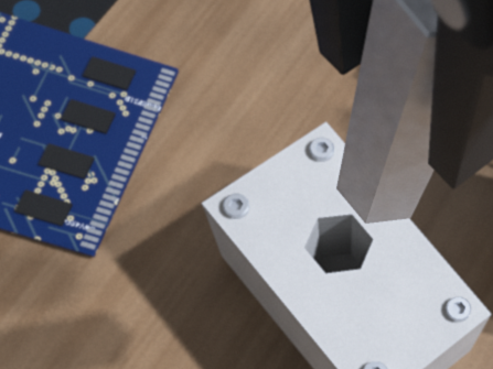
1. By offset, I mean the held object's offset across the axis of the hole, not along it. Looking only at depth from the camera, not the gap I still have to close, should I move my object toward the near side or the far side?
Toward the far side.
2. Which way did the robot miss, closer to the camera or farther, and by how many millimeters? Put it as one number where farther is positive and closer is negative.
-9 mm
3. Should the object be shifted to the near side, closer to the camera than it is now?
No
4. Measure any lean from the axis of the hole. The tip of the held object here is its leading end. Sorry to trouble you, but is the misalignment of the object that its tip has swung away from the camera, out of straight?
Yes
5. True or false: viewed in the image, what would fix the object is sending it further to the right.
False
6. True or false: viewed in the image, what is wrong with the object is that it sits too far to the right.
True
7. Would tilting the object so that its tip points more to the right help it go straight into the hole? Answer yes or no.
yes
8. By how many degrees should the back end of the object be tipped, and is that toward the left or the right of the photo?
4.2°, toward the left.
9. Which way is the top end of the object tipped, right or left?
It's tipped right.
